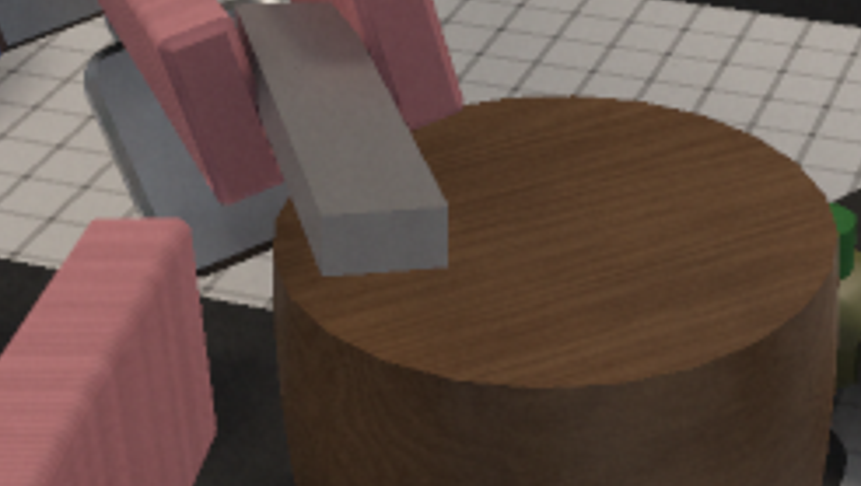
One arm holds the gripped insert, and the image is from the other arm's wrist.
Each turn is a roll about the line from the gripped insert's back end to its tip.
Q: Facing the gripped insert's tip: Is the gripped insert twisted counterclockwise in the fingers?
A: No
